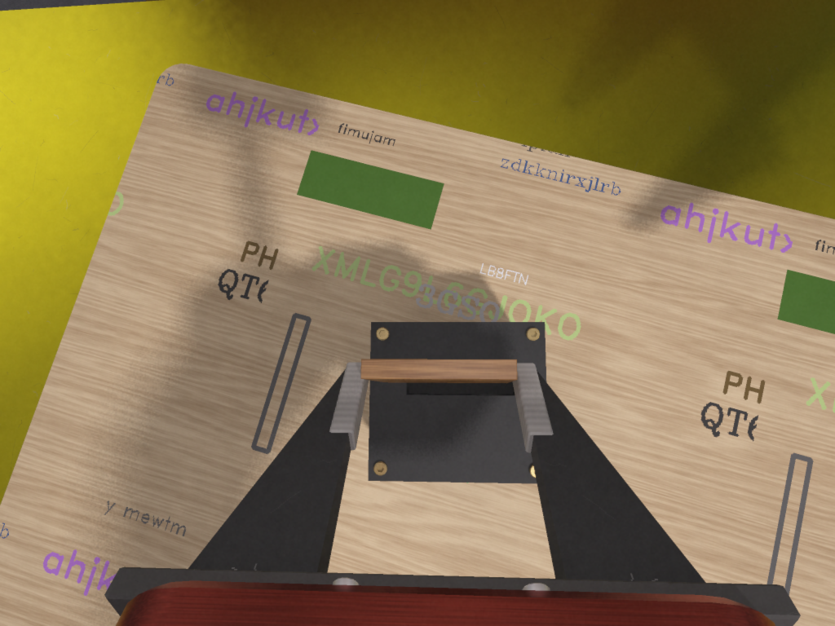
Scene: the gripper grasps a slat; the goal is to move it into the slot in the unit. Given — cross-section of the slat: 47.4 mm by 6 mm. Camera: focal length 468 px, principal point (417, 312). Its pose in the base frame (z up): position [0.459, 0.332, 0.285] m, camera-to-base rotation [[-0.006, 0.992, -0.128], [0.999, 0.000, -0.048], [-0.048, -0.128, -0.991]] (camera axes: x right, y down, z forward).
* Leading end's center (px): (445, 375)
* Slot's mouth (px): (462, 386)
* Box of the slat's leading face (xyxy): [385, 367, 506, 383]
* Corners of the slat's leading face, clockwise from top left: (385, 367), (506, 367), (506, 383), (385, 382)
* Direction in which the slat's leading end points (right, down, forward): [0.11, 0.17, 0.98]
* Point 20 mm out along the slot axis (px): (464, 387)
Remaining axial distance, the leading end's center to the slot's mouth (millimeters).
Unclear when looking along the axis: probably 6 to 28 mm. A look from the side would settle it.
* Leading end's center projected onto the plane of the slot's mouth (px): (444, 374)
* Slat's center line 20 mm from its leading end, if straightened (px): (445, 375)
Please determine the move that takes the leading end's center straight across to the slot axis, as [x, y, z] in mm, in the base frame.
[4.9, 7.9, 0.0]
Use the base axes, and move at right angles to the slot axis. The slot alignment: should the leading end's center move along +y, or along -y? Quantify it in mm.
+y, 7.9 mm
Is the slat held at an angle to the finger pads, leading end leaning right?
Yes
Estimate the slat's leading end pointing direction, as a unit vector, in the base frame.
[0.05, 0.06, -1.00]
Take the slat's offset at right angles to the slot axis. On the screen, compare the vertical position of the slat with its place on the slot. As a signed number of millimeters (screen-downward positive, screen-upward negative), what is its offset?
-4.9 mm
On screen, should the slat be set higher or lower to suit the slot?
lower
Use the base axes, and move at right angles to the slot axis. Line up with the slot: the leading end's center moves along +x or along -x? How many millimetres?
+x, 4.9 mm
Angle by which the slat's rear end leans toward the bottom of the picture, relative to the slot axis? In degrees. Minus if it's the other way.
-3
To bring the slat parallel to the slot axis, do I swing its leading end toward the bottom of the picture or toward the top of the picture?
Up
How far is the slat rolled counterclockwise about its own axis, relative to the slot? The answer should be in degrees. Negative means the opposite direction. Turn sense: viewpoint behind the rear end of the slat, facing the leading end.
0
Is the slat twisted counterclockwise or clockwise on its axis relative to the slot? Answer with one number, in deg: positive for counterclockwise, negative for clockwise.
0
